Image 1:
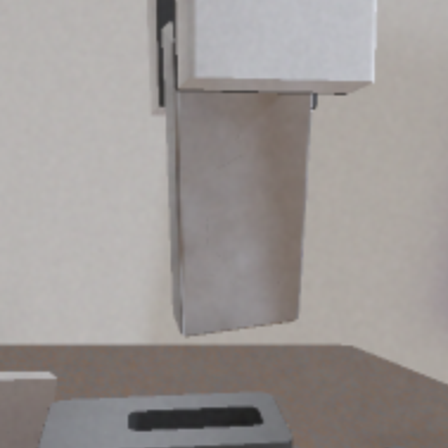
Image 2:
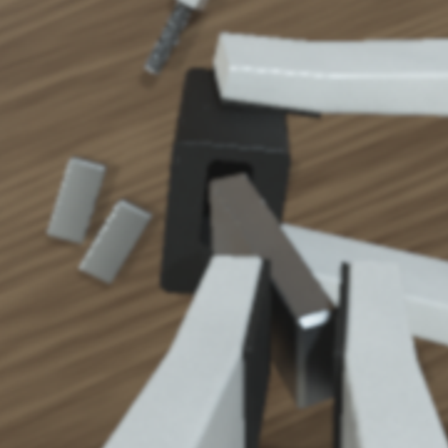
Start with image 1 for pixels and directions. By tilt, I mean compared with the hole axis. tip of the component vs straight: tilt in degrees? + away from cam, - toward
+20°
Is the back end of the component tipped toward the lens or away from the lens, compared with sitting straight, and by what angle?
Toward the lens, 20°
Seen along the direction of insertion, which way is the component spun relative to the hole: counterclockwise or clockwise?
It's spun counterclockwise.
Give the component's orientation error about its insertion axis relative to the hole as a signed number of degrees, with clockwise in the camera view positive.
-9°
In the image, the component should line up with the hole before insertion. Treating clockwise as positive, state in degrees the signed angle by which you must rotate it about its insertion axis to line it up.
+9°
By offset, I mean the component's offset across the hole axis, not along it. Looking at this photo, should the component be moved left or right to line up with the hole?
It should be moved left.
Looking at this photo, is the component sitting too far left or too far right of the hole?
It's sitting too far right.
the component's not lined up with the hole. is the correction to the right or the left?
to the left
